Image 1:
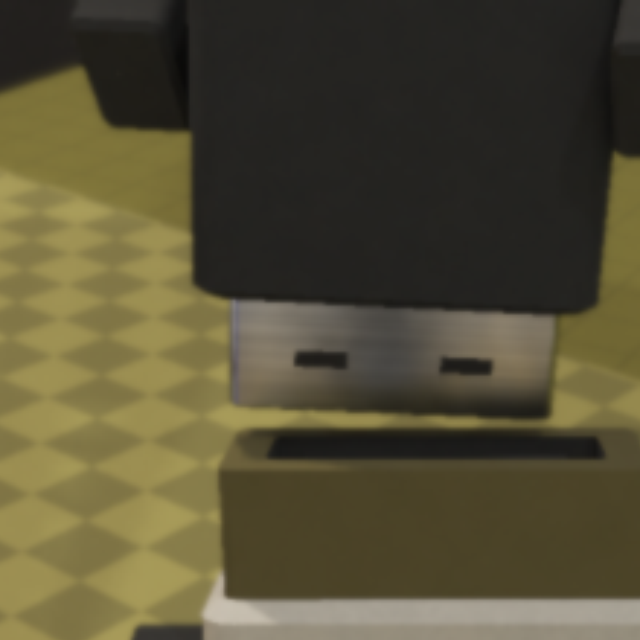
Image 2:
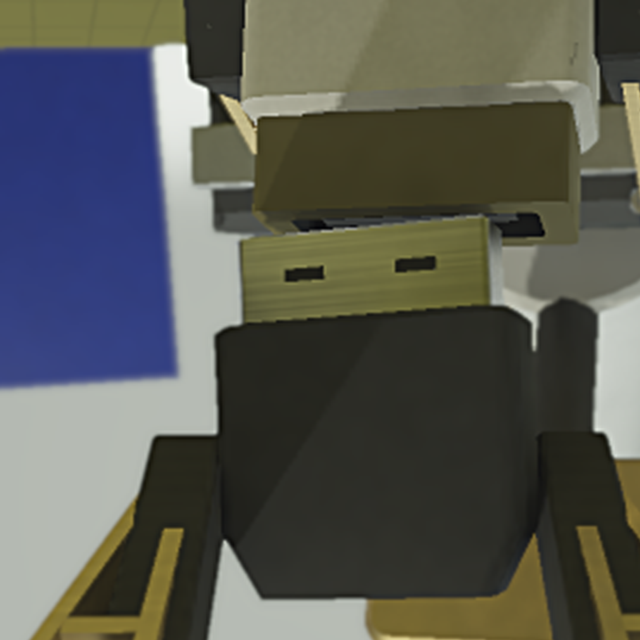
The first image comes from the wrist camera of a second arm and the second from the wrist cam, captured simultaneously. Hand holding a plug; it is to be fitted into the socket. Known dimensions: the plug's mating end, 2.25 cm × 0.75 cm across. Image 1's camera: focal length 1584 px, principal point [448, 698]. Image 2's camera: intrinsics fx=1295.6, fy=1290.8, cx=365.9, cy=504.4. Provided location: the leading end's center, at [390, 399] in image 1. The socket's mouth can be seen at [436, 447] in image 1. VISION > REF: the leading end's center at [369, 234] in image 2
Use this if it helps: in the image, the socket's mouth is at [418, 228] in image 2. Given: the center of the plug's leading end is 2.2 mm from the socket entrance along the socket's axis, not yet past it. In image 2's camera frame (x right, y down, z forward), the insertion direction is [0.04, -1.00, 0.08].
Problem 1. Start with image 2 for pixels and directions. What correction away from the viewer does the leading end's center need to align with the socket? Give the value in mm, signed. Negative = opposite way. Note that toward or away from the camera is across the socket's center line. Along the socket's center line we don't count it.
5.1
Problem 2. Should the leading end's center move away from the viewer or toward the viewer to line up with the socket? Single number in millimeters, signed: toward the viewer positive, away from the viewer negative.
-5.1
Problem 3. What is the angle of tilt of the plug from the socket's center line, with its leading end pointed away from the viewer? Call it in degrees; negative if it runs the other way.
-5
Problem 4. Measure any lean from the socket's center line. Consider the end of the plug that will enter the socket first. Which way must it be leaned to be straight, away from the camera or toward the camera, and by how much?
Away from the camera, 5°
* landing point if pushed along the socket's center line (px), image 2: [370, 210]
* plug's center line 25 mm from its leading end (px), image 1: [407, 19]
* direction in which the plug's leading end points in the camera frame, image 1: [-0.06, 0.89, 0.46]
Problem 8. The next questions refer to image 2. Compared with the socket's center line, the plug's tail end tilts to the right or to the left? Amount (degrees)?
right, 5°
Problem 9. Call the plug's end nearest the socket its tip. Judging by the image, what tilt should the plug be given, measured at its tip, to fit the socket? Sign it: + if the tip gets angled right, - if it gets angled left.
5°
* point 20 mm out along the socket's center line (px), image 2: [410, 443]
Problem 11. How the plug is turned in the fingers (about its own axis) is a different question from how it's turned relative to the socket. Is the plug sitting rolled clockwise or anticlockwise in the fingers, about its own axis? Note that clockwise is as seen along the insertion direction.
anticlockwise
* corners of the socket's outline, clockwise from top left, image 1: [275, 436], [597, 435], [608, 459], [264, 460]
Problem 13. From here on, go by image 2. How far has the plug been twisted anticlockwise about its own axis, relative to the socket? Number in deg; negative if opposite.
2
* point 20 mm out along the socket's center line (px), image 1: [435, 136]
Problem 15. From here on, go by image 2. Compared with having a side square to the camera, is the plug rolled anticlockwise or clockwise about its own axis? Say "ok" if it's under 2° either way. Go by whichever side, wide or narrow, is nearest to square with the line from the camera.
anticlockwise
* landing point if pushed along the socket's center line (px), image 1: [391, 429]
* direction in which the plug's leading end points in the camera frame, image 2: [-0.04, -1.00, -0.01]
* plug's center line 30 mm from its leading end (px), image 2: [383, 572]
